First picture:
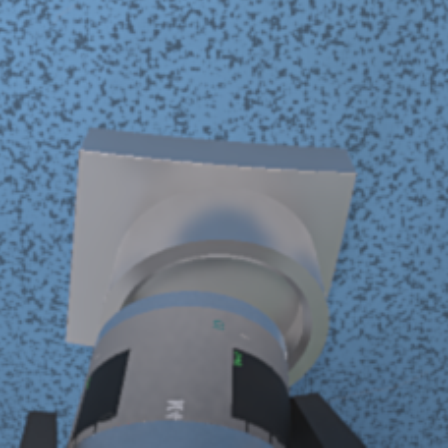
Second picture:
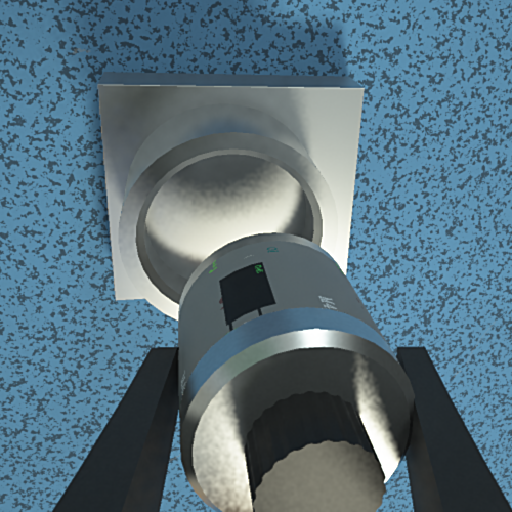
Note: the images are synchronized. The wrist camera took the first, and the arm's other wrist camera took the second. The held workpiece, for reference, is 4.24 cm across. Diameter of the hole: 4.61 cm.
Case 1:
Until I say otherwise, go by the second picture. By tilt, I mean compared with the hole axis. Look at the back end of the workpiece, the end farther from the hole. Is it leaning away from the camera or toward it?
Toward it
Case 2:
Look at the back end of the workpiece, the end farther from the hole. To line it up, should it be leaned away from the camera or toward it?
Away
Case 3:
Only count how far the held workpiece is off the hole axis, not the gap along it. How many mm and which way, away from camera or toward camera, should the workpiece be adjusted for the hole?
10.9 mm toward the camera.
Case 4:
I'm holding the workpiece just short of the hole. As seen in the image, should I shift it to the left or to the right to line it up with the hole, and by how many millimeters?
To the left, 4.2 mm
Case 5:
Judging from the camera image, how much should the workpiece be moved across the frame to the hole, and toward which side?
4.2 mm toward the left
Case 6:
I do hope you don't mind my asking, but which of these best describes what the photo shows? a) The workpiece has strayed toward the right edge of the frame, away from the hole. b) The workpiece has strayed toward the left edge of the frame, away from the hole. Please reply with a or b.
a
